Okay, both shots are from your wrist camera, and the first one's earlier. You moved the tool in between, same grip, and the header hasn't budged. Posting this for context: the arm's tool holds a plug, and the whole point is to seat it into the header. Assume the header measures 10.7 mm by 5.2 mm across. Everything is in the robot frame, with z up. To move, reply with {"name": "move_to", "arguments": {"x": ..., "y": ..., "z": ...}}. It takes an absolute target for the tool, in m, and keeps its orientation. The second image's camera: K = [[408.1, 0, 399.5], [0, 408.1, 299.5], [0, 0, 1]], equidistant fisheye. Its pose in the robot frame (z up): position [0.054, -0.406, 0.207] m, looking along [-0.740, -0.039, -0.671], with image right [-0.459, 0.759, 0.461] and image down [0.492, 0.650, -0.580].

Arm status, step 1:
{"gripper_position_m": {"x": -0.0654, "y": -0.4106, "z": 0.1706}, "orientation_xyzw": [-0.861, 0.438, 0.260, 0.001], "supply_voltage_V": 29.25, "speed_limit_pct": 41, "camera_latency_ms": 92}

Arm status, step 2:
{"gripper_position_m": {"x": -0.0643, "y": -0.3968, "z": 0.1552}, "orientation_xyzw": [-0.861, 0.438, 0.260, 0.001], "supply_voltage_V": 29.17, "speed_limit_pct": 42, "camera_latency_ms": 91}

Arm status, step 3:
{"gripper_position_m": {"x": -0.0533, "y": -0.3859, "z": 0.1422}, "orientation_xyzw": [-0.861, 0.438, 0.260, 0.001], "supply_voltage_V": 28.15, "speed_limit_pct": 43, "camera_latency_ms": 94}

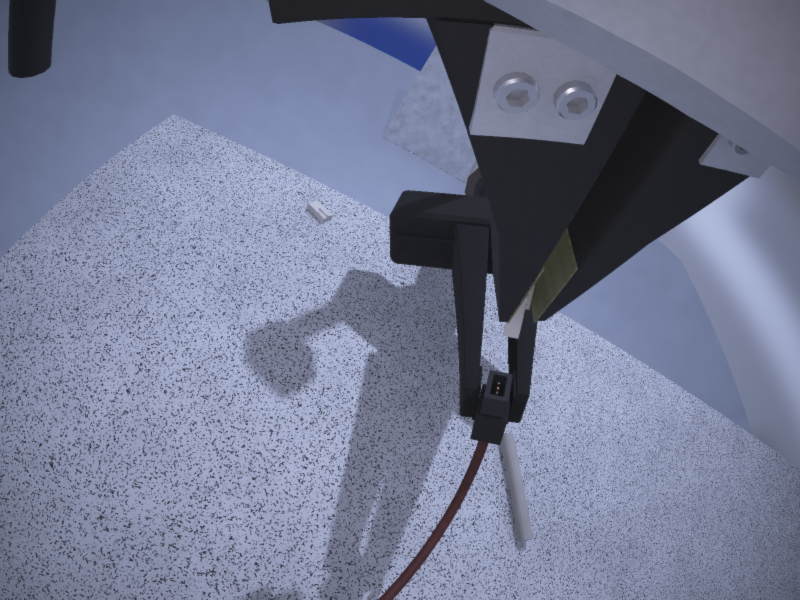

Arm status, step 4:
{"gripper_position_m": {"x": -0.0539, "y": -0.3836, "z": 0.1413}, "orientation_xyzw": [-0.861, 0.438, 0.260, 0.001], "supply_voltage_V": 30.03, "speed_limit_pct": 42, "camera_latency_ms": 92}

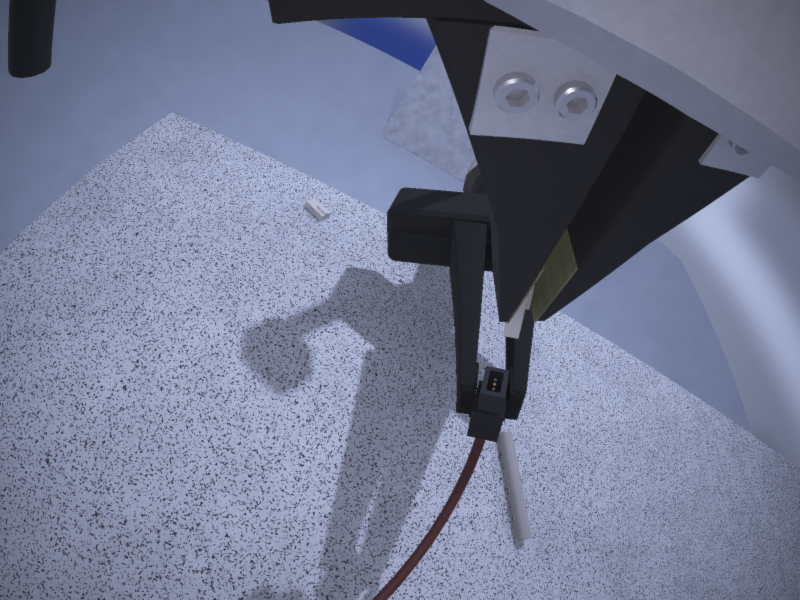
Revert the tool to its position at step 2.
{"name": "move_to", "arguments": {"x": -0.0643, "y": -0.3968, "z": 0.1552}}
